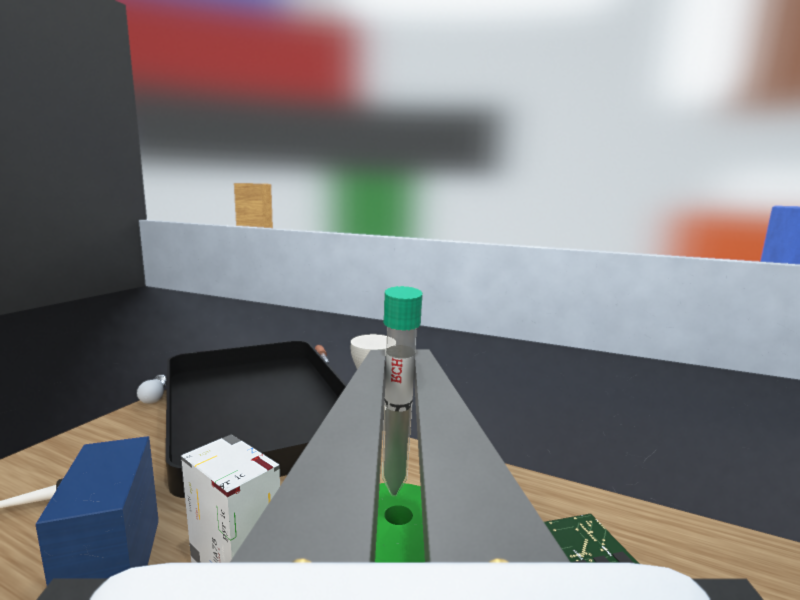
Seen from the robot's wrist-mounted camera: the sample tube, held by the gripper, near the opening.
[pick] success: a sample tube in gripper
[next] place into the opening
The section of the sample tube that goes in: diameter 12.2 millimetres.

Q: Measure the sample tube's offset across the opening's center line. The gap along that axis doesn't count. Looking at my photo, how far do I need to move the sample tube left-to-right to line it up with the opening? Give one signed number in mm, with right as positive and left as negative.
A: +3 mm

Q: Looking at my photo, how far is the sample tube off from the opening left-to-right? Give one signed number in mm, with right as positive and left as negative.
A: -3 mm

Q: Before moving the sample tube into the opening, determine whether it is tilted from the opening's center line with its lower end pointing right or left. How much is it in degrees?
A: Left, 1°

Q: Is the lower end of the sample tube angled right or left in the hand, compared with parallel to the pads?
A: Left

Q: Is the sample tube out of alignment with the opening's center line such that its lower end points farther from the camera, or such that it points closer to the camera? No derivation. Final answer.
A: Farther

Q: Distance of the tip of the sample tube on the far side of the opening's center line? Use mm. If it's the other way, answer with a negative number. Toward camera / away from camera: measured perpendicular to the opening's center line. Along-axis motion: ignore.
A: 0
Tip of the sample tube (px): x=393, y=494
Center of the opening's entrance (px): x=398, y=514
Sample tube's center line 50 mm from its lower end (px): x=398, y=405
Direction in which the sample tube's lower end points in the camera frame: [-0.04, 0.94, 0.35]
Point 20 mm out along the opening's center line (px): x=399, y=478
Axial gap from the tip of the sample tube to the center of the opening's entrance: 11 mm
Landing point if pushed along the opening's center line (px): x=393, y=514
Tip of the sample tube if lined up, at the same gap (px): x=399, y=494
